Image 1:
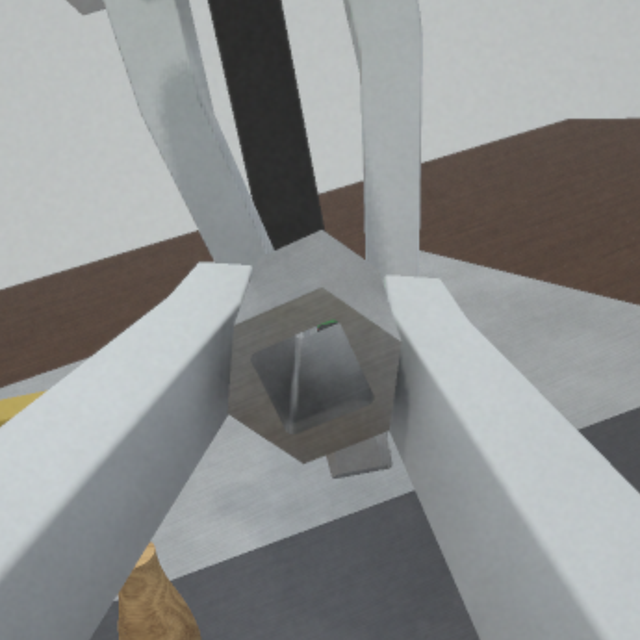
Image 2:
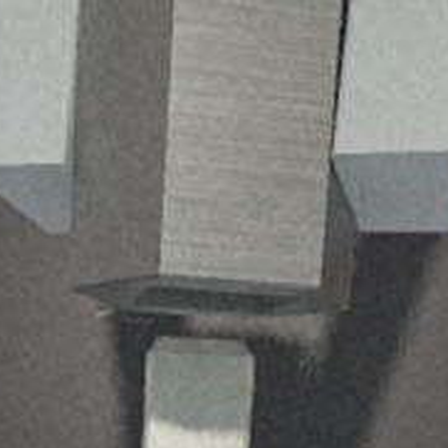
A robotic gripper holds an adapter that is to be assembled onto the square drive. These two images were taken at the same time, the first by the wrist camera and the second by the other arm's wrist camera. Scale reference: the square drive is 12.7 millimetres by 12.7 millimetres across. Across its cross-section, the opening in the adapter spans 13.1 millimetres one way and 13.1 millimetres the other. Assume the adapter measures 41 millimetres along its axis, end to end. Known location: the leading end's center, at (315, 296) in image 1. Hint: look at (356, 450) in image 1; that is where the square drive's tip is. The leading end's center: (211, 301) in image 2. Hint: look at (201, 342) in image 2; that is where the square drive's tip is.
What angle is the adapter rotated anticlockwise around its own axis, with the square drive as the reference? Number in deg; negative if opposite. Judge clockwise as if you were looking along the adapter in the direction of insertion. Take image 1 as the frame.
11
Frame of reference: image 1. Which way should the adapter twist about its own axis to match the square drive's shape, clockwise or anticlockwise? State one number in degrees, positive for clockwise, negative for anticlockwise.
11
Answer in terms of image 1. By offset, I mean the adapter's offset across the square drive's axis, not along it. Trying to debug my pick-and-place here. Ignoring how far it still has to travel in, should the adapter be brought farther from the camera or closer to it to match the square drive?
Farther
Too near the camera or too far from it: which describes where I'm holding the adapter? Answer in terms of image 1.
Too near the camera.
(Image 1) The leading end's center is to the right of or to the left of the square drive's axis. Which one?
Left
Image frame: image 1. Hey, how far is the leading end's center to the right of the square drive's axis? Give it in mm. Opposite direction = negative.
-6.4
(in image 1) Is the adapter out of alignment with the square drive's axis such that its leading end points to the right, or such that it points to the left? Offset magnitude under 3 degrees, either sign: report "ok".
ok
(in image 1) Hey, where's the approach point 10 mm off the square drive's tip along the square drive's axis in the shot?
(358, 475)
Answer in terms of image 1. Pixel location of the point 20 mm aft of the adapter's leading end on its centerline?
(314, 330)
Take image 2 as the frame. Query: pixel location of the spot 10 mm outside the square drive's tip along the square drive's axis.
(206, 257)
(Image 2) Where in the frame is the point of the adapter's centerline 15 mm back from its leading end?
(222, 124)
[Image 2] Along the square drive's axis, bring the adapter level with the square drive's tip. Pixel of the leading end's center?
(210, 307)
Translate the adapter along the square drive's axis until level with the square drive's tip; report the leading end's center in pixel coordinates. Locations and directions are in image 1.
(315, 296)
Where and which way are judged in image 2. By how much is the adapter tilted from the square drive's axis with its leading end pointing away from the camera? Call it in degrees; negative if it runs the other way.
0
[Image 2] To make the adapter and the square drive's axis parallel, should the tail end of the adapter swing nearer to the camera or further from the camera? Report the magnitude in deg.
0 degrees
